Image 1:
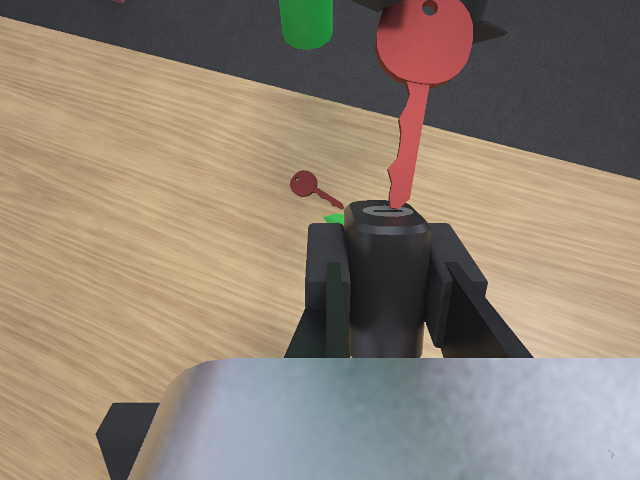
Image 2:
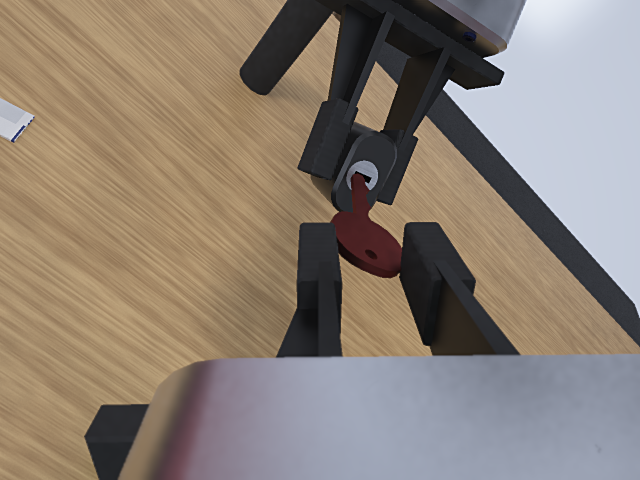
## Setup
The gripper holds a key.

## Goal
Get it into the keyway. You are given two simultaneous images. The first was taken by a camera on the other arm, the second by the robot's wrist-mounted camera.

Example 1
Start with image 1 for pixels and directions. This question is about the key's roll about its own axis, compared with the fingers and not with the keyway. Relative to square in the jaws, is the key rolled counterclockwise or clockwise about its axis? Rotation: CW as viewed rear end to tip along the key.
clockwise
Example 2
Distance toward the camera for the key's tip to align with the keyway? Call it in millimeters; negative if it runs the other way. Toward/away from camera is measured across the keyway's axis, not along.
0.5
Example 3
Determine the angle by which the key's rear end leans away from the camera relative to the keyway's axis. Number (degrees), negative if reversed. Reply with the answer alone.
18
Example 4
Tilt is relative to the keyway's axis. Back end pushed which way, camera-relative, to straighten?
Toward the camera.
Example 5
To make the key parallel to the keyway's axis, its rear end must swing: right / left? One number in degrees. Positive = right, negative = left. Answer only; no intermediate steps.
-7
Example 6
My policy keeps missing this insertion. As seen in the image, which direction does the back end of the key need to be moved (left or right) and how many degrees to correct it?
Left, 7 degrees
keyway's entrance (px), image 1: x=387, y=210
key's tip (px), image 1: x=393, y=208
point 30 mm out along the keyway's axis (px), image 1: x=393, y=84
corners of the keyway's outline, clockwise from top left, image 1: x=372, y=209, x=401, y=209, x=403, y=211, x=373, y=211
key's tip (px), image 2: x=359, y=176
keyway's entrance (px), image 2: x=362, y=177
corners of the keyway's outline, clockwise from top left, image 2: x=355, y=170, x=371, y=177, x=368, y=183, x=352, y=176
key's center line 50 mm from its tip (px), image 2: x=368, y=255
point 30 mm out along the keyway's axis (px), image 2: x=395, y=201
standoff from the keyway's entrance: 0.5 mm
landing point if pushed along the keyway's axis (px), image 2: x=358, y=176
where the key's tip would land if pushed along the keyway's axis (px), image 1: x=393, y=210
